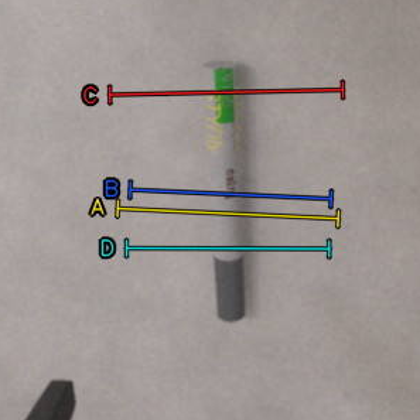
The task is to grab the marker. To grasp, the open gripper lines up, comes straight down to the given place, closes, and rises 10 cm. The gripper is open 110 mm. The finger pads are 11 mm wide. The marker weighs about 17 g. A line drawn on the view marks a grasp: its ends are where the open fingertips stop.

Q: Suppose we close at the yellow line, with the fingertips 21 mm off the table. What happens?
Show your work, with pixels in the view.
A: Open fingertips: [117, 208] and [338, 218]
Way in: clear.
Between the pads: nothing. They close 5 mm short of it.
Answer: The fingers miss it, and close on air.
